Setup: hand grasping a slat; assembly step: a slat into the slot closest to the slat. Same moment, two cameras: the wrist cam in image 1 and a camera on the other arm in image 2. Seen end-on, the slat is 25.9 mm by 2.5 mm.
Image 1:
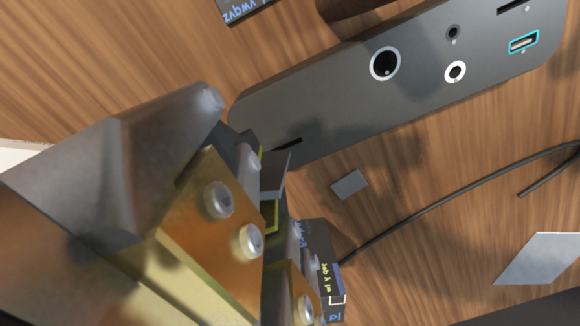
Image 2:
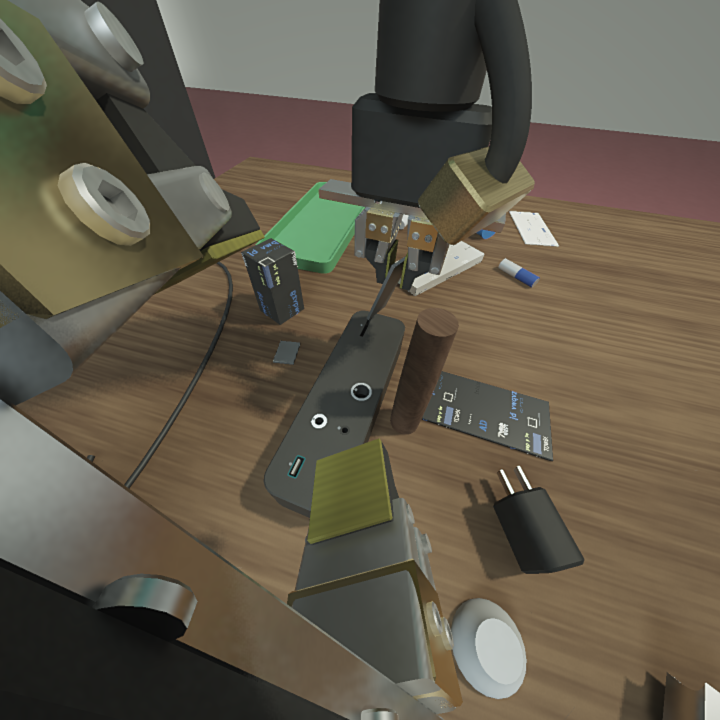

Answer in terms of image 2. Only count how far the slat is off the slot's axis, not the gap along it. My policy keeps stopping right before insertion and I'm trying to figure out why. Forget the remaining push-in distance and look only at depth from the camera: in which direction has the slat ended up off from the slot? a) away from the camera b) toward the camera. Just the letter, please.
a

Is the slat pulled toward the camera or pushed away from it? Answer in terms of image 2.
pushed

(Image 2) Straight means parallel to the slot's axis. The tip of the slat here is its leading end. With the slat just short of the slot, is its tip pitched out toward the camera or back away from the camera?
Back away from the camera

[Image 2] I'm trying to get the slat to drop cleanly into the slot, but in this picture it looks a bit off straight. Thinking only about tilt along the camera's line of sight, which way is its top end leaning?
Toward the camera

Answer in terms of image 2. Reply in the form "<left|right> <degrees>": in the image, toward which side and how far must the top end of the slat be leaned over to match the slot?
left 15

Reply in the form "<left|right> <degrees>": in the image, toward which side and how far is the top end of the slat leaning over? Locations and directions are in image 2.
right 15

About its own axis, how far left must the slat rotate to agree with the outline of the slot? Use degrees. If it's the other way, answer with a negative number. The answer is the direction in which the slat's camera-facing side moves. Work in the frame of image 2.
-18

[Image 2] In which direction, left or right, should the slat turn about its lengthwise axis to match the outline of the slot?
Right

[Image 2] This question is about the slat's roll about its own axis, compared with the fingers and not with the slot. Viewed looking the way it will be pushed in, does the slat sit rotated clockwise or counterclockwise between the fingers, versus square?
clockwise

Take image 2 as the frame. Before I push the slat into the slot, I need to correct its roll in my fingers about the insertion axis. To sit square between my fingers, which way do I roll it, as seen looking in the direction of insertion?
Counterclockwise

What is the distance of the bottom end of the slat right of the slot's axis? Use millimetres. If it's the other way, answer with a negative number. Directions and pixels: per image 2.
8.0

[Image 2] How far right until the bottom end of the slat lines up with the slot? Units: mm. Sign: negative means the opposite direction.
-8.0
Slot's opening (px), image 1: [281, 148]
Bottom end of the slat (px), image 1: [266, 153]
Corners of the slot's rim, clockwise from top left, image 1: [260, 154], [301, 136], [303, 141], [262, 158]
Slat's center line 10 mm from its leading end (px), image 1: [262, 158]
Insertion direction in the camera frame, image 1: [-0.06, -0.48, 0.87]
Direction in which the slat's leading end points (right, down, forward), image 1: [0.05, -0.25, 0.97]
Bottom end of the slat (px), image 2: [376, 312]
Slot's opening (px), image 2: [366, 326]
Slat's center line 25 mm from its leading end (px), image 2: [386, 292]
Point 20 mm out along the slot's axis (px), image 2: [367, 309]
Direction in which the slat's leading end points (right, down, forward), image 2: [-0.29, 0.52, 0.81]
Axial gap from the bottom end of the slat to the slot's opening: 14.1 mm
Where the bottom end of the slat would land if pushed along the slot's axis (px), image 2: [374, 323]
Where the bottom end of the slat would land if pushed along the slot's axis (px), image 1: [267, 143]

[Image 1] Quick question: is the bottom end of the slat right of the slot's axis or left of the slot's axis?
Left
